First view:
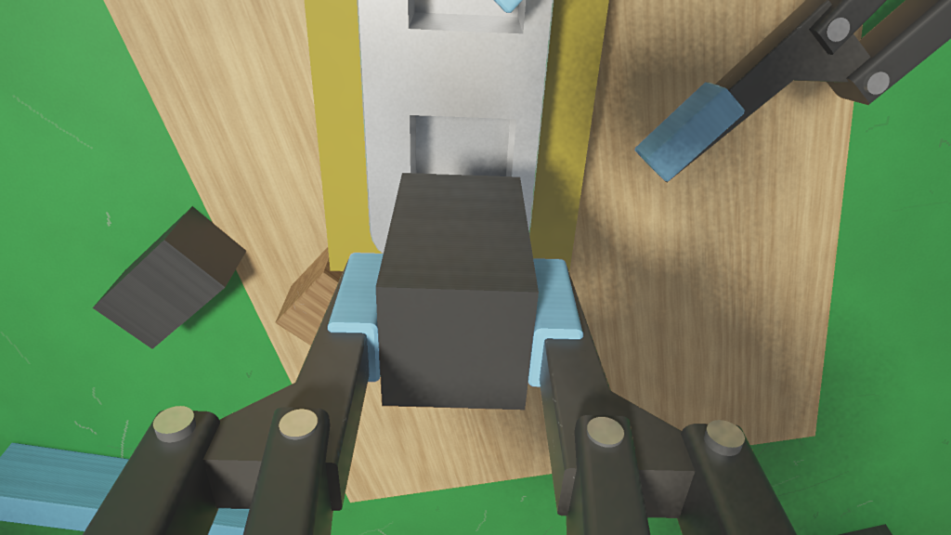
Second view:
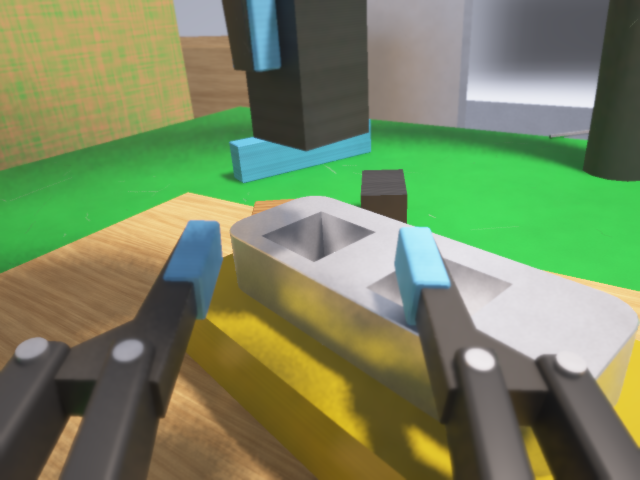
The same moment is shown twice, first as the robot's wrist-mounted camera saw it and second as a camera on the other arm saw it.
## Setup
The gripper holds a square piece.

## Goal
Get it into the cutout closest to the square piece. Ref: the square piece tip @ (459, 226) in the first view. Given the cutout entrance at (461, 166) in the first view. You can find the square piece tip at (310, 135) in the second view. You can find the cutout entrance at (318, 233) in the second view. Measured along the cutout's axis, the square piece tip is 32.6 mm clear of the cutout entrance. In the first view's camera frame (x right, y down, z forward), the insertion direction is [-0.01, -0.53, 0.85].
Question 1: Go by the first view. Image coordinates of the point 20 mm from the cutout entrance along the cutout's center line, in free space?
(460, 200)
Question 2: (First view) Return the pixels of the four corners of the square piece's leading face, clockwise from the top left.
(401, 172), (520, 177), (511, 275), (404, 272)
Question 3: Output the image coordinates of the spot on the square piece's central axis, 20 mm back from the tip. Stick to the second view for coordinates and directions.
(305, 64)
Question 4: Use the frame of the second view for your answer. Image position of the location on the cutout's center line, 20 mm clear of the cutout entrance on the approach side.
(313, 175)
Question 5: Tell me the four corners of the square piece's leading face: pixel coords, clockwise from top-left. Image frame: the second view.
(253, 137), (314, 122), (369, 132), (306, 151)
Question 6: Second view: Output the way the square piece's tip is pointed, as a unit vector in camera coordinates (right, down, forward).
[0.06, 0.90, 0.43]
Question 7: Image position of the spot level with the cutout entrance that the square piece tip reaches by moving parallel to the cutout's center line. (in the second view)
(318, 233)
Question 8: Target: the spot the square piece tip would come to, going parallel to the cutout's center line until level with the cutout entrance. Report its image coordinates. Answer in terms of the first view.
(461, 166)
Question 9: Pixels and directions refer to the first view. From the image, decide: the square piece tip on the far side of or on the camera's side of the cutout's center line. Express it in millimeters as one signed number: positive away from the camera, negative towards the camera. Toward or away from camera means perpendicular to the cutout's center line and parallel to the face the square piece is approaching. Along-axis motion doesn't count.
0.0
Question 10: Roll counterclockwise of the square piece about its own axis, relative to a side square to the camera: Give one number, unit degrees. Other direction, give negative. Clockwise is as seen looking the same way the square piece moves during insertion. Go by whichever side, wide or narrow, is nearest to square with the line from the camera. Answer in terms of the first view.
0
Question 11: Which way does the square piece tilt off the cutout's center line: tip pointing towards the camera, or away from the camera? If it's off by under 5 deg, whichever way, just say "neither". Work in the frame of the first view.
neither
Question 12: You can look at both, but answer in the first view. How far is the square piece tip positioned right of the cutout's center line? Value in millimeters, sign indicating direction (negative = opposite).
0.0
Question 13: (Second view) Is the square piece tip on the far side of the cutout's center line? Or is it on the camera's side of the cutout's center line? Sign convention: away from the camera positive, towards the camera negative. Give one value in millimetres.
0.0
